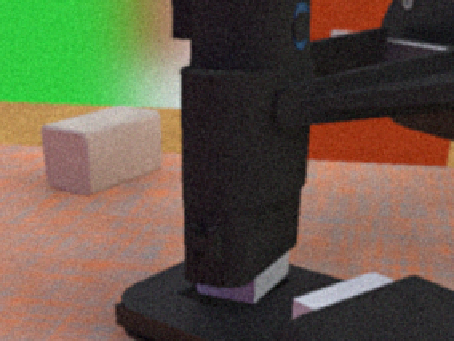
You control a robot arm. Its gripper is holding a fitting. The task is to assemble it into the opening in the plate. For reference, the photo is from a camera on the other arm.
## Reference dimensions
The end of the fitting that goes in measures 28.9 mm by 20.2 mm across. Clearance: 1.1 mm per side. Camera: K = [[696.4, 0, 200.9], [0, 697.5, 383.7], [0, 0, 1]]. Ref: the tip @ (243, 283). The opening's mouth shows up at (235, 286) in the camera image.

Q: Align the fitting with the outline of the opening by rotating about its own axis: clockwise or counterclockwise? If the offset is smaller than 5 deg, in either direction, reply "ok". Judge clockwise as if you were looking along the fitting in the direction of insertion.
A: clockwise

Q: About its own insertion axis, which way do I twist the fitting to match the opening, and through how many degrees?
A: Clockwise, through 13 degrees.

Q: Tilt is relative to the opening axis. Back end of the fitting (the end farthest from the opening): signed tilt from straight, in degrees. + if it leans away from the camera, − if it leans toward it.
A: 3°

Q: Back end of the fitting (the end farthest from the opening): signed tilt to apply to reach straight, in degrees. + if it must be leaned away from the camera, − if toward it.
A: -3°

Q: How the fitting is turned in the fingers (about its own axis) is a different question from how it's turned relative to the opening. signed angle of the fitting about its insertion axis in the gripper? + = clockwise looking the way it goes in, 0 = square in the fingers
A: -31°

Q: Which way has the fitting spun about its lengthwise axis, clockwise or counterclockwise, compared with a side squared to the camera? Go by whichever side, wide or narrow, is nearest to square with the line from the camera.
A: clockwise

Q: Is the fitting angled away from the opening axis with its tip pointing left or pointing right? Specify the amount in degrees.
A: 0 deg

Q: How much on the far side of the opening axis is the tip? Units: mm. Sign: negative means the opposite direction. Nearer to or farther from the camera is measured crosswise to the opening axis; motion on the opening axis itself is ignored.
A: -2
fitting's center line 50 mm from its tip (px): (248, 125)
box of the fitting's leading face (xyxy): [198, 266, 285, 303]
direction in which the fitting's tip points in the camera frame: [0.00, 0.87, 0.50]
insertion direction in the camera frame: [0.01, 0.84, 0.54]
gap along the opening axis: 2 mm
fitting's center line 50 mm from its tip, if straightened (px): (247, 127)
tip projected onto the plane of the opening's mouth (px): (243, 289)
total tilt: 3 deg
